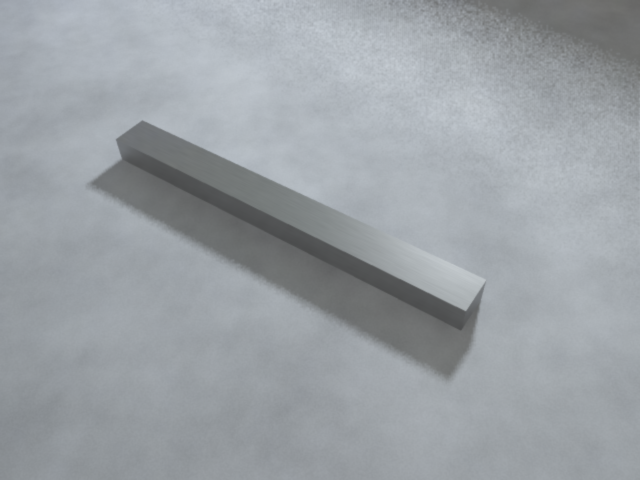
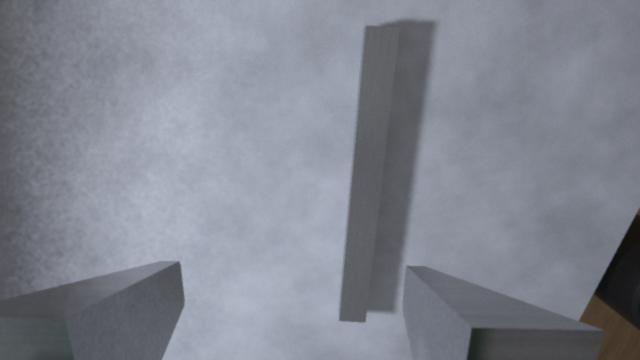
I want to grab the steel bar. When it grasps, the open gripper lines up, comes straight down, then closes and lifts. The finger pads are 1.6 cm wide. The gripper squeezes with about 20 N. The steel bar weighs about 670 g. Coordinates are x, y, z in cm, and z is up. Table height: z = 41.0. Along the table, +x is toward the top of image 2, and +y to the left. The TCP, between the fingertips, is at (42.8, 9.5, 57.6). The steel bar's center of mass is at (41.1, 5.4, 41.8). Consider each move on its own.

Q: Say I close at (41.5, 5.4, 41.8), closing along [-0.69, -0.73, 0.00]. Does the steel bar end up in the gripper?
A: No

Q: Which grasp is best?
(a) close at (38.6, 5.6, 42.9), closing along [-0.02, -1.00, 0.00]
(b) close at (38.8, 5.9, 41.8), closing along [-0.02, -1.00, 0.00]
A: (b)

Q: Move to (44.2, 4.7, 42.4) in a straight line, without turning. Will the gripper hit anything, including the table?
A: No.

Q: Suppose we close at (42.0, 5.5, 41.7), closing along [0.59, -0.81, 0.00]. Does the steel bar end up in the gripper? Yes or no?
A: No

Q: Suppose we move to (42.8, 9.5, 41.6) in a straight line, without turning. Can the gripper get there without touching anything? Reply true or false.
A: false

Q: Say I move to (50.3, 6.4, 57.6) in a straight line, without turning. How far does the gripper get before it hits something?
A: All the way

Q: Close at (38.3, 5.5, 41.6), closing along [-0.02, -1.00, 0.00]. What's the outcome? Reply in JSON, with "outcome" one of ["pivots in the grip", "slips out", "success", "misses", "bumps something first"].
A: {"outcome": "success"}

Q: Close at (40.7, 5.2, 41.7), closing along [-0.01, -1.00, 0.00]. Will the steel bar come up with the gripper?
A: Yes.

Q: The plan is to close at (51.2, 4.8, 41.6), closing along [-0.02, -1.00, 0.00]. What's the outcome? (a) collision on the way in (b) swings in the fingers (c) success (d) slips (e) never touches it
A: b

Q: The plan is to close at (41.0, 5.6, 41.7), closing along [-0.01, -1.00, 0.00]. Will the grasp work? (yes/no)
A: yes
